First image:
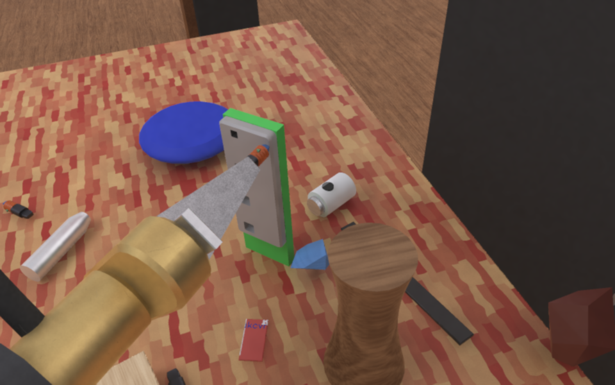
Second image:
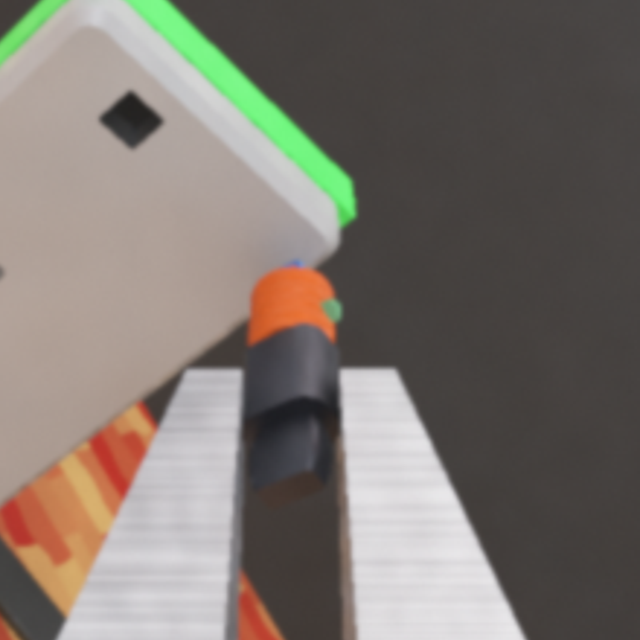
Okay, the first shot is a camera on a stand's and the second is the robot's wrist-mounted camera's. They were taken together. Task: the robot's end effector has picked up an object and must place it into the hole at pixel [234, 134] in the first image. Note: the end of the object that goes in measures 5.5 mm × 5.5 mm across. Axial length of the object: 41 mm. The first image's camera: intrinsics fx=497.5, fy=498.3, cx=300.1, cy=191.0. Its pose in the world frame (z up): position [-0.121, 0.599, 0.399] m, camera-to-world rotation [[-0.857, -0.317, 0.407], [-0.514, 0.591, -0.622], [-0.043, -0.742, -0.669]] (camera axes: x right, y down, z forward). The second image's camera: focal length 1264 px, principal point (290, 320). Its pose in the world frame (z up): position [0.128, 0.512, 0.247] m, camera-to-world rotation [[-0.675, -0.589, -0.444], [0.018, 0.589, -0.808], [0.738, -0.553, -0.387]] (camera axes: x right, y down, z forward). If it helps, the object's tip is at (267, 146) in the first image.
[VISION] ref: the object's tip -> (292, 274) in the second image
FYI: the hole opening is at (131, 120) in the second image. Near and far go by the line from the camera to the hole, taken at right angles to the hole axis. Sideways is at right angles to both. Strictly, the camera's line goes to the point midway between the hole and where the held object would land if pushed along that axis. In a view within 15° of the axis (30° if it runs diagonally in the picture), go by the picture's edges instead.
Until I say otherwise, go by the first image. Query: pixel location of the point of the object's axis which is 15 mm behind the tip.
(255, 158)

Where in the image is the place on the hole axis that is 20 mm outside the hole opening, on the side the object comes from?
(217, 148)

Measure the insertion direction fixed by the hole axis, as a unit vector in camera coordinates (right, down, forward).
[0.51, -0.59, 0.62]

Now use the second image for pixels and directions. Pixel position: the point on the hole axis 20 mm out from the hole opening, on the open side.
(116, 202)

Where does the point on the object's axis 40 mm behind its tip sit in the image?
(290, 482)

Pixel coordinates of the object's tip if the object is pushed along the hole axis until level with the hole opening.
(292, 269)

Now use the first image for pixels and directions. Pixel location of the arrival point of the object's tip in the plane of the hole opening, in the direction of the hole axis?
(268, 146)

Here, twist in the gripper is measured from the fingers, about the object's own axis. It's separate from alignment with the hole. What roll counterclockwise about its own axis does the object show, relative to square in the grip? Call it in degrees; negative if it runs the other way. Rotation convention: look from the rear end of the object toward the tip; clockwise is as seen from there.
+30

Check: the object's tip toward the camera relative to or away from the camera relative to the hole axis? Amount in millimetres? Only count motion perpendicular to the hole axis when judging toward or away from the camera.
toward, 19.9 mm

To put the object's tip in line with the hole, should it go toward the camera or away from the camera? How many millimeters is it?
away, 19.9 mm

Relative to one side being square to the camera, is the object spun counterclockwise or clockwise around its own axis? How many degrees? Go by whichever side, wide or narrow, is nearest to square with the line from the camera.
Can't tell exactly from this view: somewhere between 12° clockwise and 40° counterclockwise. I'd look again from closer, or from another side.

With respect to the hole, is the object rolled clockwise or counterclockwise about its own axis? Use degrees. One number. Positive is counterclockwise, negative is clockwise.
-12

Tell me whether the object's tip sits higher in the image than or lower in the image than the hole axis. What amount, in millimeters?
lower, 23.1 mm

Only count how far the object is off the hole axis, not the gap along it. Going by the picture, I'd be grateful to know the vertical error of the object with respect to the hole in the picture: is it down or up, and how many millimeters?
Down, 23.1 mm

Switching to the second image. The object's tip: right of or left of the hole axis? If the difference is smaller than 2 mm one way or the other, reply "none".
right
